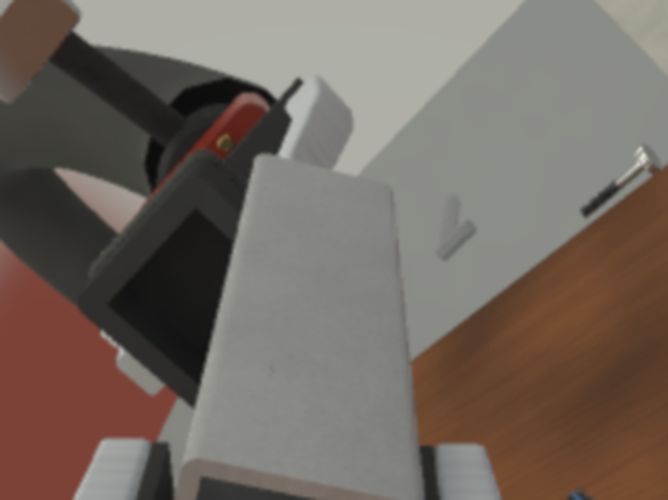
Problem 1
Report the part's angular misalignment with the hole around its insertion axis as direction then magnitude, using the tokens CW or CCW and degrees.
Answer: CCW 32
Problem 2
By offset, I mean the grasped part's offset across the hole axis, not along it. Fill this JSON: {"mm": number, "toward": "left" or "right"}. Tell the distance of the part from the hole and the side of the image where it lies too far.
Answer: {"mm": 21.9, "toward": "right"}
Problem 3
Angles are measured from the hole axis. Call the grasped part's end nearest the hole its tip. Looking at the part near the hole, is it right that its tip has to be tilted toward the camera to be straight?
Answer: No
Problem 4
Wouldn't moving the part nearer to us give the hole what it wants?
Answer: No
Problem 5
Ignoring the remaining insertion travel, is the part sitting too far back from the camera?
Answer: No.
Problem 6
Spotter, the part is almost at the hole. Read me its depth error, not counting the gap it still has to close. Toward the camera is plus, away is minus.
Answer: +19.8 mm
